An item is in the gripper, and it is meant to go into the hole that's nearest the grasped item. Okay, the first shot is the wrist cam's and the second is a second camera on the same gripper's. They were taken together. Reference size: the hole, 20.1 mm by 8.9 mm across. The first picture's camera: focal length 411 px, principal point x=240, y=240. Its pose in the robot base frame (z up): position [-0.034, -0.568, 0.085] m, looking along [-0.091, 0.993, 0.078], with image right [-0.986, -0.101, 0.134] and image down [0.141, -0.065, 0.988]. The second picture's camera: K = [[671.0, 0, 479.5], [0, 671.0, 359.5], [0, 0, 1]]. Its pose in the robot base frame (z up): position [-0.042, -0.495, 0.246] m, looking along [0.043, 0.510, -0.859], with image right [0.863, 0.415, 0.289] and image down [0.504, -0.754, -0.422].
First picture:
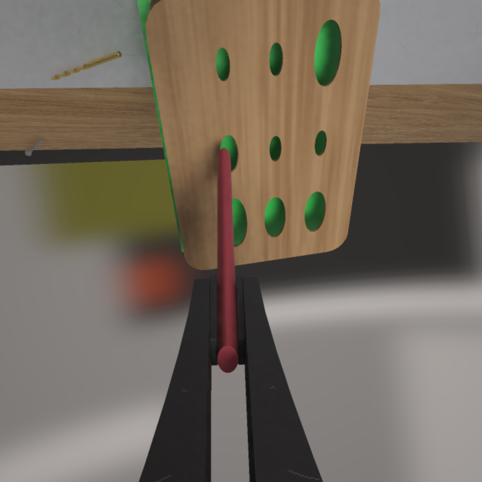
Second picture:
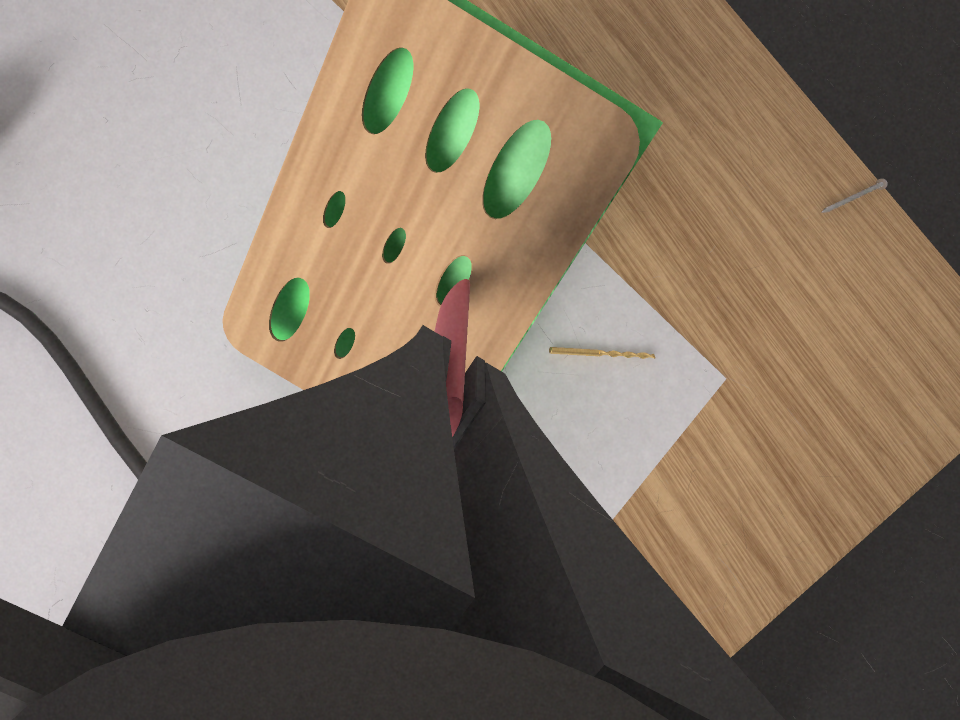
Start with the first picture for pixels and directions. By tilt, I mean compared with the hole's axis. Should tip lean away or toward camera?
away
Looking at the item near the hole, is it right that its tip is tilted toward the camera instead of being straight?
Yes
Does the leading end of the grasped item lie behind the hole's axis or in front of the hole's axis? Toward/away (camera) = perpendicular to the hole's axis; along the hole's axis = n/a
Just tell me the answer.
In front
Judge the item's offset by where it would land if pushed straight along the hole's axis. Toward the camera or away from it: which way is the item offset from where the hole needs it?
Toward
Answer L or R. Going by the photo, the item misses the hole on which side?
L
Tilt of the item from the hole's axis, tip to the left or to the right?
Right
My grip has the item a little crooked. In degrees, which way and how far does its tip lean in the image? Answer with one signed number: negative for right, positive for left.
-9°
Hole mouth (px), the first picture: x=229, y=154
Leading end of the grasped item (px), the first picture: x=224, y=163
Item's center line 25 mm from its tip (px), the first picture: x=224, y=198
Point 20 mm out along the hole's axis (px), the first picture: x=235, y=174
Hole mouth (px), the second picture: x=453, y=281
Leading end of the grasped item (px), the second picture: x=453, y=301
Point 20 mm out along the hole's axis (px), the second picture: x=439, y=299
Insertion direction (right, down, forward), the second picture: [0.19, -0.38, 0.91]
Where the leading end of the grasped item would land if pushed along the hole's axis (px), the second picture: x=461, y=291
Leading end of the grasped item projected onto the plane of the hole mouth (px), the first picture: x=220, y=152
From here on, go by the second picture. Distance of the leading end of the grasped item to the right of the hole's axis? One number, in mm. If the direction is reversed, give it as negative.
+3
